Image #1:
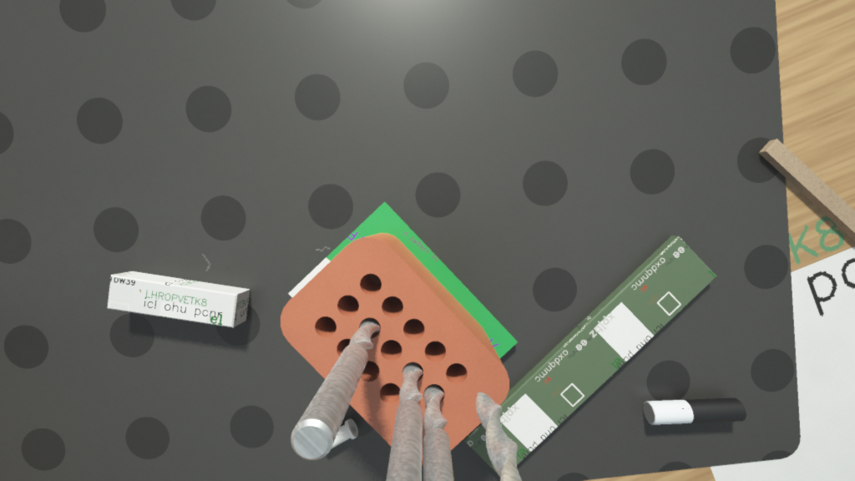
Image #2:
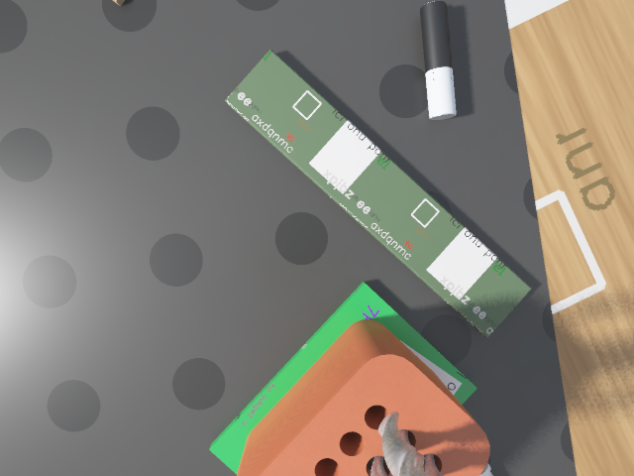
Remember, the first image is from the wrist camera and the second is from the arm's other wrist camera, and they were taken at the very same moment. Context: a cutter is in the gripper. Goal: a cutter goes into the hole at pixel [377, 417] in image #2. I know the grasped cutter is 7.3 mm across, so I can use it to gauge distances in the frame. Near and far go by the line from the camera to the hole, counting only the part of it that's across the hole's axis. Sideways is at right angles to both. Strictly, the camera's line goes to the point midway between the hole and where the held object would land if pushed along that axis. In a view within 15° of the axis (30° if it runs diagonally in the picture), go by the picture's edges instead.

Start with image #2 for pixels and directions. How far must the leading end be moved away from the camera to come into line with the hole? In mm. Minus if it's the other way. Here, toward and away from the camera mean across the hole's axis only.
+7

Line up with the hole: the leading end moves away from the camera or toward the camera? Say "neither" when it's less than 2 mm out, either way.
Away
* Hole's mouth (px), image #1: (456, 373)
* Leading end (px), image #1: (486, 401)
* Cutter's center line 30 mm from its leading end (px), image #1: (507, 464)
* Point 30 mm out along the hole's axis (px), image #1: (465, 417)
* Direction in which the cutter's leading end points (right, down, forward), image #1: [0.00, -0.04, 1.00]
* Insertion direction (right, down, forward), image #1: [-0.01, -0.05, 1.00]
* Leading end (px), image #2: (388, 422)
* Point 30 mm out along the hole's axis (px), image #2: (397, 473)
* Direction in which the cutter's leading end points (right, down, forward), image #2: [-0.01, -0.04, 1.00]
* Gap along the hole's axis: 20 mm
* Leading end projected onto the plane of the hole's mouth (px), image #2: (376, 393)
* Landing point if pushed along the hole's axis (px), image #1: (477, 374)
